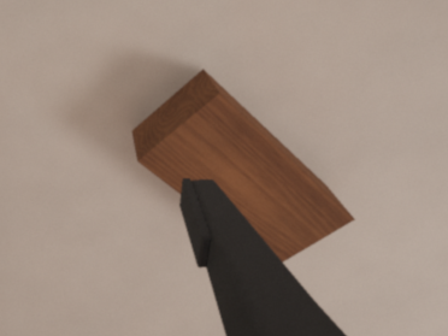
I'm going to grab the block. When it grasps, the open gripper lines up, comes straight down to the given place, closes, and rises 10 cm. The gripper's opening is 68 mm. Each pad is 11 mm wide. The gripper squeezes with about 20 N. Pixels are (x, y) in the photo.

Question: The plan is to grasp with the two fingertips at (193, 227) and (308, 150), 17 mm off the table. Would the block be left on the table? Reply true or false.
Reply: false
